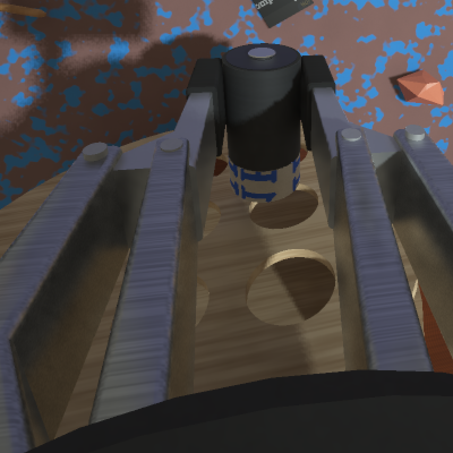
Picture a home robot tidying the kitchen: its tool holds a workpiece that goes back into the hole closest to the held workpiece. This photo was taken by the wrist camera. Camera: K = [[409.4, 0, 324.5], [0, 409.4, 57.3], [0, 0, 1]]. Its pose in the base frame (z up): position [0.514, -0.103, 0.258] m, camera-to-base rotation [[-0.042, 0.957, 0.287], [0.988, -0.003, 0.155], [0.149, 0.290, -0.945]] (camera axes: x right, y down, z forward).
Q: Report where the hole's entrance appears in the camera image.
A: (283, 204)

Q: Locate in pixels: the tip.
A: (265, 179)

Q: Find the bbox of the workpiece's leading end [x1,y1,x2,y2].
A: [230, 158, 300, 203]

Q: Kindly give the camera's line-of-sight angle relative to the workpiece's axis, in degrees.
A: 52

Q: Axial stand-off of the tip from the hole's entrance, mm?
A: 12.1 mm

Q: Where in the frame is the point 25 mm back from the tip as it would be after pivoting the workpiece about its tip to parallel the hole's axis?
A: (255, 119)

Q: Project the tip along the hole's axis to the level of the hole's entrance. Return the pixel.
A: (270, 206)

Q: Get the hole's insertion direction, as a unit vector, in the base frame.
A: [0.99, 0.15, 0.00]

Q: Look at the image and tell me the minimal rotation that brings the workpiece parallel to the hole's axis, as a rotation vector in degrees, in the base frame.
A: [1, -5, 7]

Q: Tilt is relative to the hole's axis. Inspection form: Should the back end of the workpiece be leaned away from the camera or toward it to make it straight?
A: The back end should be leaned 5° away from the camera.

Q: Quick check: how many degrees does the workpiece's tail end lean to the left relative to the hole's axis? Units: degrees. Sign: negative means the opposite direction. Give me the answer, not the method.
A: -7

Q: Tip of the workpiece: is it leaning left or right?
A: Left.

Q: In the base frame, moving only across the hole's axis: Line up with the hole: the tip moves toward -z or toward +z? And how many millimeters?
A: 0.3 mm +z
